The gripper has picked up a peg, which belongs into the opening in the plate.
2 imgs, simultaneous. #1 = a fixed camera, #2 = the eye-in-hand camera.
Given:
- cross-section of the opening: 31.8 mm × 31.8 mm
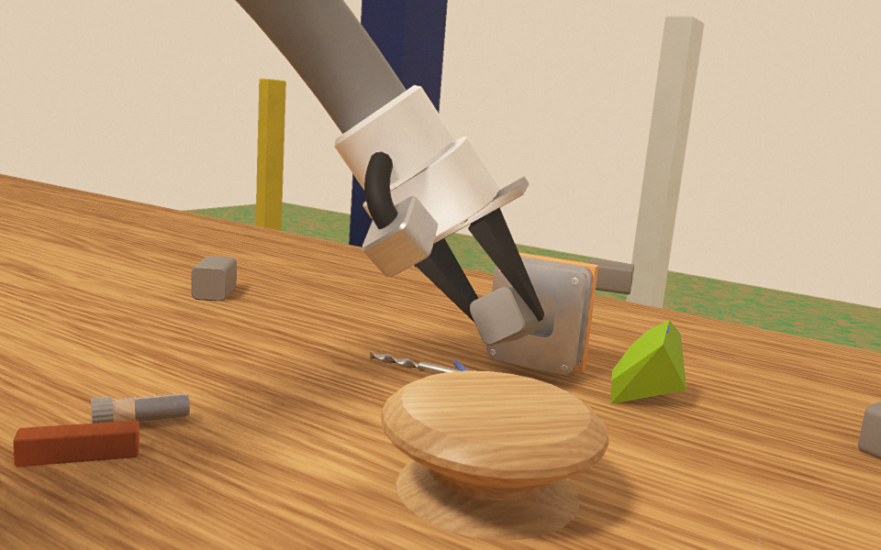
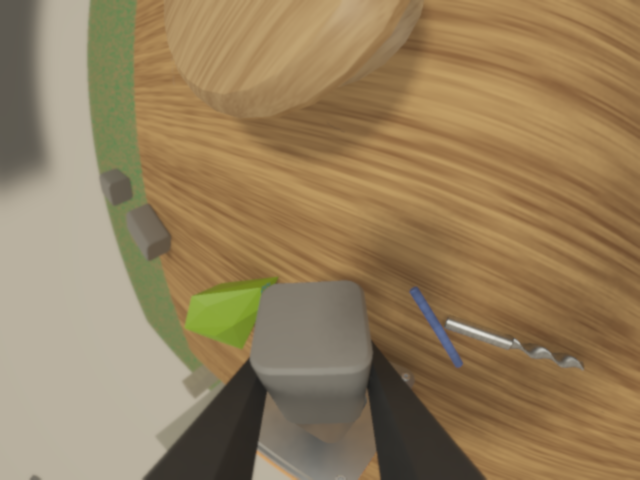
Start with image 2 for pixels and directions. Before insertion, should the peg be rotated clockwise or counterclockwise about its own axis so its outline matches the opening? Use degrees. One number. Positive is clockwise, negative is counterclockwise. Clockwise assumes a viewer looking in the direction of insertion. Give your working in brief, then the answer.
Across its tip, its midline runs from (287, 389) to (357, 387)
Matched to the opening, that would run from (294, 372) to (352, 405)
So it's rolled about 34° counterclockwise
Final answer: 34
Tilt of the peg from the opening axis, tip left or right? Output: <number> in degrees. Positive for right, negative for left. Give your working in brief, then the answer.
Tip at (322, 389)
30 mm back along its center line: (316, 353)
If it were straight, that would be at (324, 342)
The difference has a component of 7.3 px left
At about 3.23 px/mm, that's 7.3 / 3.23 = 2.3 mm
Its rear end leans asin(2.3 / 30) = 4° that way, so its tip points right
Final answer: 4
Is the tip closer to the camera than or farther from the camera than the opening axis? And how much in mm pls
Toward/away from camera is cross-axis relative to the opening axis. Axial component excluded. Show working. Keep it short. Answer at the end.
Image 2: tip at (322, 389), opening at (325, 404)
Image 1: tip at (521, 313), opening at (532, 312)
Let g be the gap along the axis, d the offset away from image 2's camera, and s the offset to the right in image 2
s ≈ -1.5 mm
In image 2 it looks 6.4 mm out along the axis: 0.45 g + 0.89 d + 0.01 s = 6.4
In image 1 it looks -3.6 mm across the axis (down is positive): 0.98 d - 0.18 s = -3.6
Solving: g = 22.1 mm, d = -3.9 mm
Final answer: 3.9 mm closer
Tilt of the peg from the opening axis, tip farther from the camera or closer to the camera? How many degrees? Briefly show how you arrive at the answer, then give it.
If it were straight, the peg would be seen about 30° from end-on
It's seen about 22° from end-on
Its rear end leans 30 - 22 = 8° closer to the camera, so its tip points farther from the camera
Final answer: 8° farther
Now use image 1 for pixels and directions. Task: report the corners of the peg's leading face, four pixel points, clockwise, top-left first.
(495, 302), (531, 286), (548, 324), (512, 340)
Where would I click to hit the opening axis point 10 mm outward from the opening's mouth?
(527, 315)
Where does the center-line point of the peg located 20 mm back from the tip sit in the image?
(511, 314)
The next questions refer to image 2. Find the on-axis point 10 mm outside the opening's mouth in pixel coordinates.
(325, 394)
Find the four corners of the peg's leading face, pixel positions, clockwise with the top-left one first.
(289, 359), (355, 357), (359, 419), (285, 421)
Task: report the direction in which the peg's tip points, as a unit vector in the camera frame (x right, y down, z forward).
[0.07, 0.79, 0.61]
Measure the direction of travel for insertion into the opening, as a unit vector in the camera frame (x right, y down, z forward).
[-0.01, 0.87, 0.49]
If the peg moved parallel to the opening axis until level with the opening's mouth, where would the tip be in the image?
(321, 412)
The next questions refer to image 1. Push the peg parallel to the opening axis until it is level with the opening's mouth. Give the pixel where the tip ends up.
(532, 306)
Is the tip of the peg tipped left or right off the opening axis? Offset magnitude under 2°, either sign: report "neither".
neither
